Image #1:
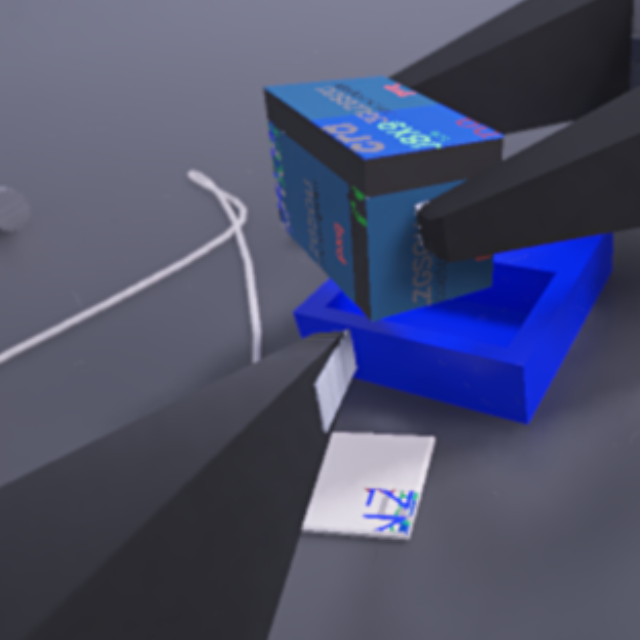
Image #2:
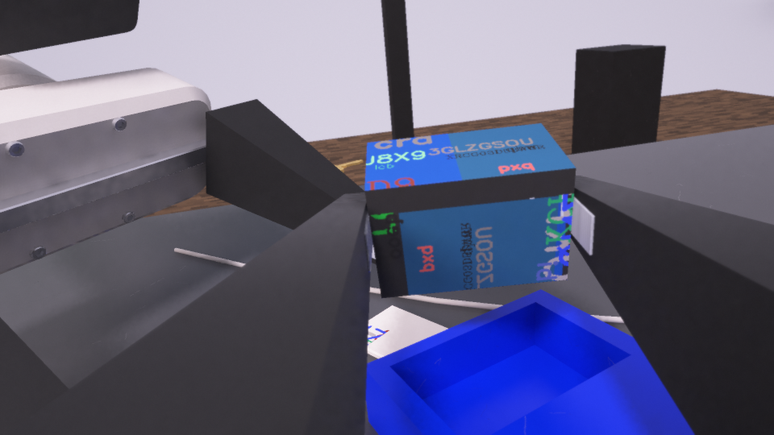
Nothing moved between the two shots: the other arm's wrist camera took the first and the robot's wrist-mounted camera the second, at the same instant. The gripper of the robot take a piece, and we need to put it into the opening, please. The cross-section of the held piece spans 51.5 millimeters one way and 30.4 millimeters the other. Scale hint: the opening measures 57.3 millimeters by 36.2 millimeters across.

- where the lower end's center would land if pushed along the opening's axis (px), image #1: x=397, y=331
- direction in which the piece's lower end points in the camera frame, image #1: [-0.06, 0.81, 0.58]
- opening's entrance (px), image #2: x=508, y=360
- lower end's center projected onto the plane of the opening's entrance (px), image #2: x=467, y=324
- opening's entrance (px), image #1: x=441, y=289
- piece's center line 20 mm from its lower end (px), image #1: x=377, y=175

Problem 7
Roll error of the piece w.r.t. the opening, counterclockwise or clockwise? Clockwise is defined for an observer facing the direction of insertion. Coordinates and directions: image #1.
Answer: clockwise

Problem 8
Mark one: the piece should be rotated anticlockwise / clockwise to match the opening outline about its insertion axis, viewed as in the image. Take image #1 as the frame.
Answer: anticlockwise
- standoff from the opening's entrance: 23.7 mm

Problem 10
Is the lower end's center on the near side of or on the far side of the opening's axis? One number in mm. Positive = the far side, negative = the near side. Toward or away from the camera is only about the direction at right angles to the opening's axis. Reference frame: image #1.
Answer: -15.9

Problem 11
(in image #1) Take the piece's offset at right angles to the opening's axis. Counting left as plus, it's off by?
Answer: 14.2 mm

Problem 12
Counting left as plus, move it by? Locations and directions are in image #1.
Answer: -14.2 mm
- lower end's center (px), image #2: x=465, y=257

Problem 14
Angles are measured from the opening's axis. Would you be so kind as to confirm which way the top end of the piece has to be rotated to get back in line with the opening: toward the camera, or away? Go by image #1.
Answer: Toward
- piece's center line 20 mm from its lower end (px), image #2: x=463, y=200
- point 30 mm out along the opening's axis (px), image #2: x=508, y=265
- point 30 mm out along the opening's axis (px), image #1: x=425, y=193
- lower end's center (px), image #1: x=379, y=255
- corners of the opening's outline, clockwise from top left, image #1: x=324, y=306, x=389, y=244, x=557, y=272, x=507, y=348

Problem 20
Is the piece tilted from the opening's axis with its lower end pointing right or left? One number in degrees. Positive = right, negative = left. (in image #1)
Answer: -10

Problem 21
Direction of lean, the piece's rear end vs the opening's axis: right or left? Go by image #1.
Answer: right
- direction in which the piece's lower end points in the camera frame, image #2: [0.11, 0.86, 0.50]
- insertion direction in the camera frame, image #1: [0.10, 0.77, 0.63]

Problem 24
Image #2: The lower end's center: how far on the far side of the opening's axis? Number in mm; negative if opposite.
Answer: 17.7

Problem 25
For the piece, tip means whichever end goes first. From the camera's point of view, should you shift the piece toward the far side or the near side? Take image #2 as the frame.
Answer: The near side
